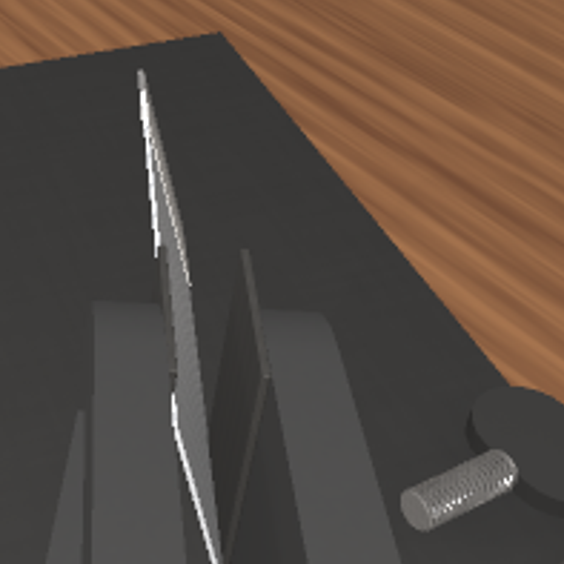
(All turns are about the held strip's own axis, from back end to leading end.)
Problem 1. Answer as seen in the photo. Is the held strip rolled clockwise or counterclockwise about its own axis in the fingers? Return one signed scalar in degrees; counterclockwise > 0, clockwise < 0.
+18
